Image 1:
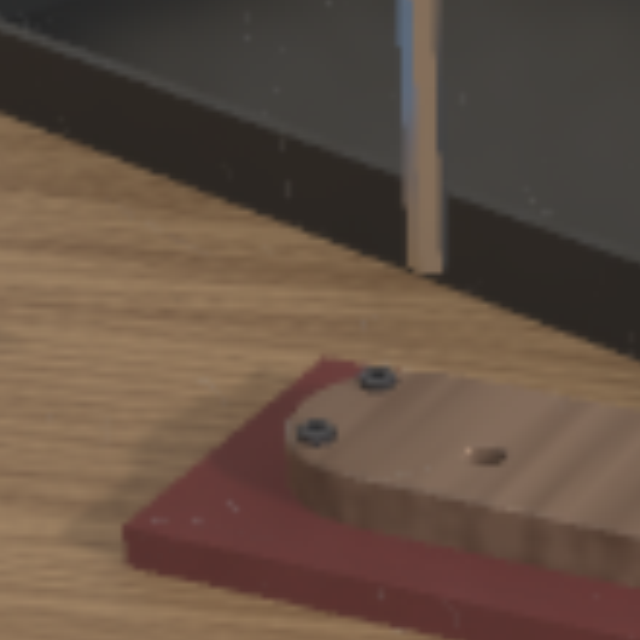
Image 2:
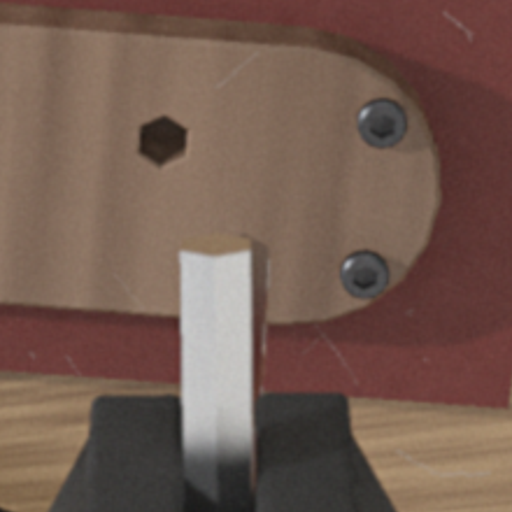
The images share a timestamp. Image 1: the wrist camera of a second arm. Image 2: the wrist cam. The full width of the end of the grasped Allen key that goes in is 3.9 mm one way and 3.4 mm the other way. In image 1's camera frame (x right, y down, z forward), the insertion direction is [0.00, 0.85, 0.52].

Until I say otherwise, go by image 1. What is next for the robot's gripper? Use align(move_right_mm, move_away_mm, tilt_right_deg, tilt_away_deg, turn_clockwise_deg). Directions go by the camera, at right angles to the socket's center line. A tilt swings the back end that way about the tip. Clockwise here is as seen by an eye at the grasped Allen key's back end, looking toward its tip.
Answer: align(5.0, -4.4, 0, 6, 6)
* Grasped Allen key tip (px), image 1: (428, 266)
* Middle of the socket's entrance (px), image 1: (486, 455)
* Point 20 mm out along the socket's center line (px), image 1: (480, 268)
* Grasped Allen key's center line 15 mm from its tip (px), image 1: (423, 126)
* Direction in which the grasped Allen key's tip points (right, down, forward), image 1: [-0.01, 0.80, 0.60]
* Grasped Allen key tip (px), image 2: (245, 258)
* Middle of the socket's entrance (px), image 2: (163, 142)
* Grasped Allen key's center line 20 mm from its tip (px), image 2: (237, 357)
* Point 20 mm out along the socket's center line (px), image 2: (158, 240)
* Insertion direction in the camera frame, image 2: [0.01, -0.34, 0.94]
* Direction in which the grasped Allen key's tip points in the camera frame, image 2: [0.06, -0.26, 0.96]
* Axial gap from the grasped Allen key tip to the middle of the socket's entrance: 18.4 mm
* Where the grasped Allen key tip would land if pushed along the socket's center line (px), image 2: (241, 166)
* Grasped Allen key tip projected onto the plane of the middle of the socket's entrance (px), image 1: (435, 436)
